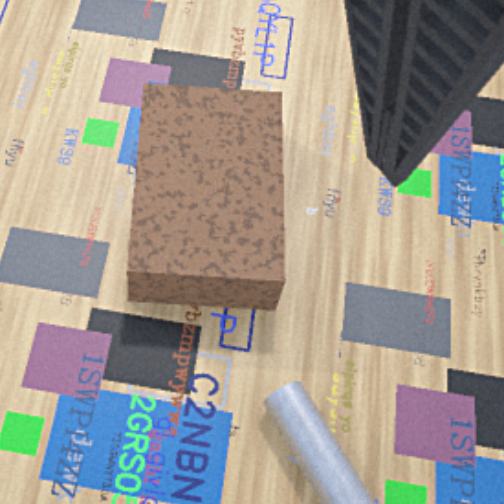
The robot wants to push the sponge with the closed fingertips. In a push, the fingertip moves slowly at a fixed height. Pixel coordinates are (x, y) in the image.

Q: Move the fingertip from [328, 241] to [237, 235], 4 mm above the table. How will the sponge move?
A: It slides, and turns clockwise by about 15° (seen from above).

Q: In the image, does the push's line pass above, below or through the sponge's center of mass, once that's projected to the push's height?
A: Below it

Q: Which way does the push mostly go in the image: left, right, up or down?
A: left
